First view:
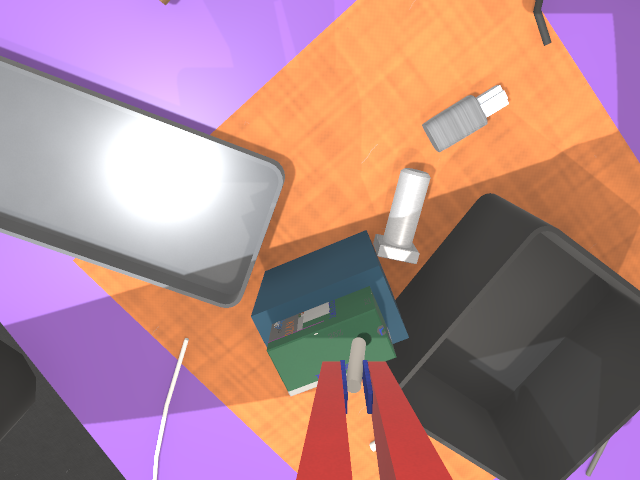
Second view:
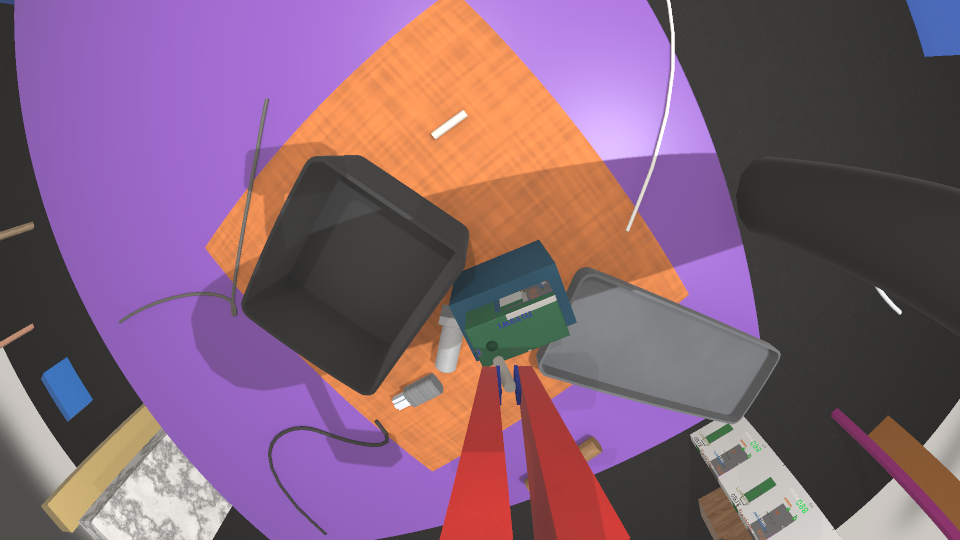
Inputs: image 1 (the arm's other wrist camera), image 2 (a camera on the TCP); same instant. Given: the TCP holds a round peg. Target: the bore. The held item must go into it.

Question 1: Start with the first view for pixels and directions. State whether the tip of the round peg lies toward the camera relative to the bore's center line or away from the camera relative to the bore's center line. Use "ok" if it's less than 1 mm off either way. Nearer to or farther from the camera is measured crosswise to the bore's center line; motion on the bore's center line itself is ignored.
Toward

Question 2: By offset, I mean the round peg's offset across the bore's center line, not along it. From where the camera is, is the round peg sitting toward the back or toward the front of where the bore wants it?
front

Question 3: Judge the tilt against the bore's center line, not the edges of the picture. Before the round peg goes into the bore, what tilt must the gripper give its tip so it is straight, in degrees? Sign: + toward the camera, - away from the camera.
-2°

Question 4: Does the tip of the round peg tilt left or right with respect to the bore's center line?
Right

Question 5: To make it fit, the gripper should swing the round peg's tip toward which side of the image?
Left
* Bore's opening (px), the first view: (363, 339)
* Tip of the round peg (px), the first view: (358, 343)
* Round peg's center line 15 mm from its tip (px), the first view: (355, 364)
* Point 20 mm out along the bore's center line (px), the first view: (368, 363)
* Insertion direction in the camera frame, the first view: [0.00, -0.29, 0.96]
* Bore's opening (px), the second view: (492, 346)
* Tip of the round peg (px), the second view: (498, 361)
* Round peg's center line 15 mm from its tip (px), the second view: (504, 374)
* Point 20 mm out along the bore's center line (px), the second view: (493, 364)
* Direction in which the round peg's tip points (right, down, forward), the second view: [-0.15, -0.22, 0.96]
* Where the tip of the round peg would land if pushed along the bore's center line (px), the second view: (497, 351)
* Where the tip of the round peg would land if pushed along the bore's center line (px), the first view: (357, 332)

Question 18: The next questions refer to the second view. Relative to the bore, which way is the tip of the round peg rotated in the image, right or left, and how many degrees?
Left, 9 degrees

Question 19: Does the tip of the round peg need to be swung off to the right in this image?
Yes.
